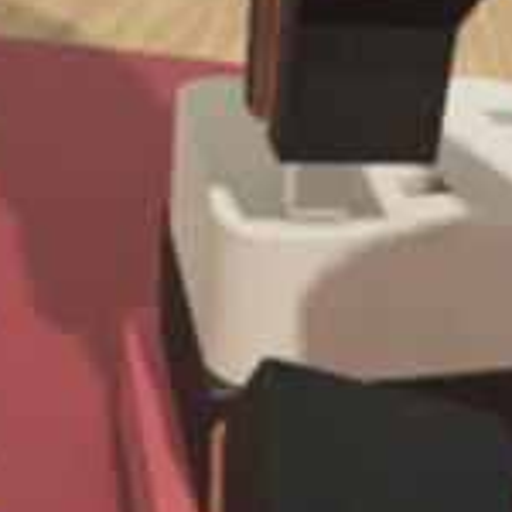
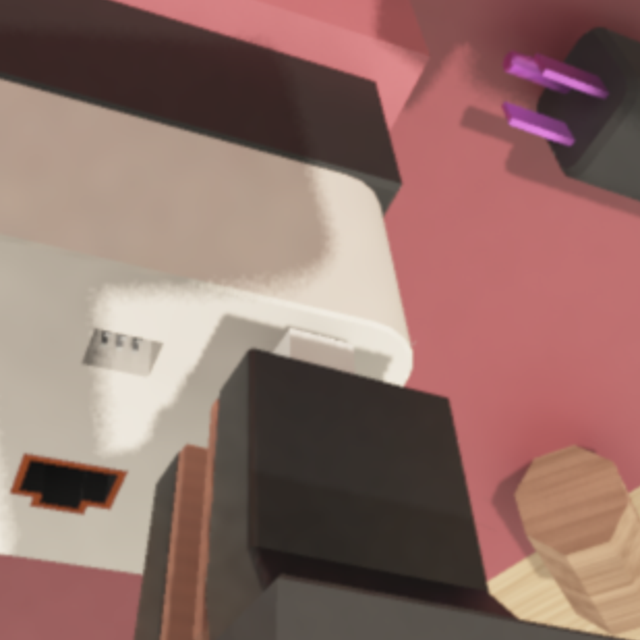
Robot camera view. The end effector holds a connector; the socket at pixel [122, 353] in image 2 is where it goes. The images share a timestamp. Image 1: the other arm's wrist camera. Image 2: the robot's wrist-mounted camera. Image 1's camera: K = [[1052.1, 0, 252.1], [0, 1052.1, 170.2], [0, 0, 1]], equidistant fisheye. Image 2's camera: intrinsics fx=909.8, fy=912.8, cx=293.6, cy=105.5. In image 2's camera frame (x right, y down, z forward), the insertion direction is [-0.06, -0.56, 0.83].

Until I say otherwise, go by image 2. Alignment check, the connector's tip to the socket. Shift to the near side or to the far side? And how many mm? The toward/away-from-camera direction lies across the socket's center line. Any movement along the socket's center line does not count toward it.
1.6 mm to the far side

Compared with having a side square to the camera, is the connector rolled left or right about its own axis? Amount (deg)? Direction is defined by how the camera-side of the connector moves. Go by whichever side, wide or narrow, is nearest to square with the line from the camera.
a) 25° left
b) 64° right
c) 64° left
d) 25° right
d

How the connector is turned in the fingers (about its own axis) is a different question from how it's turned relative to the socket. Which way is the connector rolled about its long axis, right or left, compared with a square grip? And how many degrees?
0°

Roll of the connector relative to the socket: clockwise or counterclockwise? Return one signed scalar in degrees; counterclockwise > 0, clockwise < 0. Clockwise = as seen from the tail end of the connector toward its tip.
-2

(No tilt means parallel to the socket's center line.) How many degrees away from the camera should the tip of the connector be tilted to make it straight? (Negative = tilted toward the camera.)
7°

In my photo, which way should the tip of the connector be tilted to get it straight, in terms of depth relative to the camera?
Away from the camera
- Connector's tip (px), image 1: (314, 210)
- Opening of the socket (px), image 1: (423, 185)
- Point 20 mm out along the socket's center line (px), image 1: (441, 76)
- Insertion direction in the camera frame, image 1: [-0.08, 0.89, 0.46]
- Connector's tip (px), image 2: (311, 349)
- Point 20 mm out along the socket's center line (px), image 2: (105, 501)
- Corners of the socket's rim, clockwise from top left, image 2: (94, 328), (164, 342), (148, 377), (81, 364)
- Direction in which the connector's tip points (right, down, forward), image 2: [0.00, -0.65, 0.76]
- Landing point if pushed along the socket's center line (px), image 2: (310, 342)
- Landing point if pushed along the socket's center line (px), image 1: (313, 216)
